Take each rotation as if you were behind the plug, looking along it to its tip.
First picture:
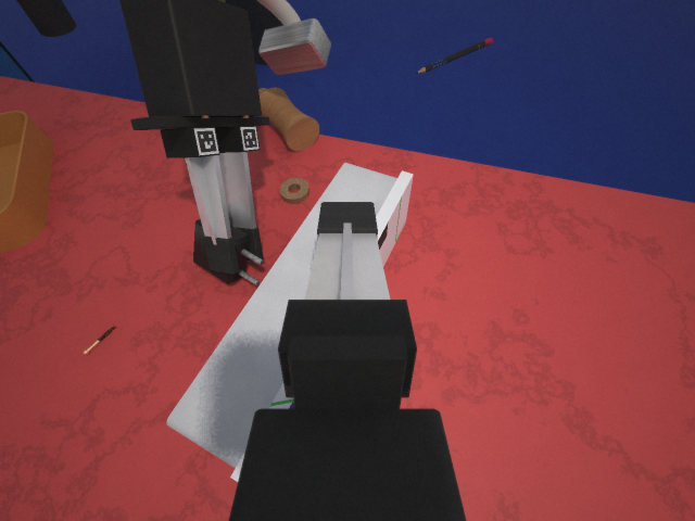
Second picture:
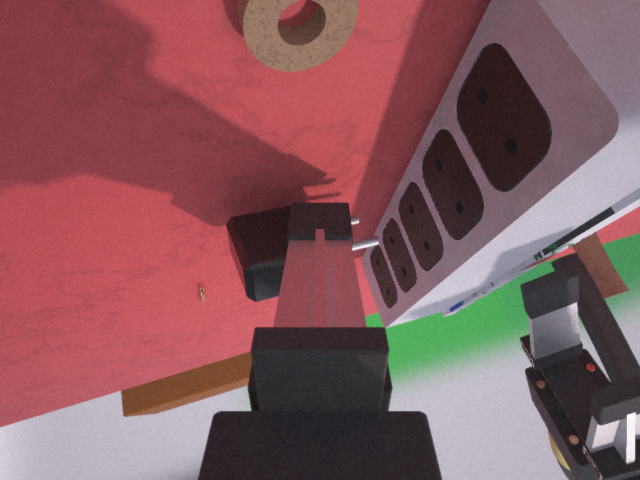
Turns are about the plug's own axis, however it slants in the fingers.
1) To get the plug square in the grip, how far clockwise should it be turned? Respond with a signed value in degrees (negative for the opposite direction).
0
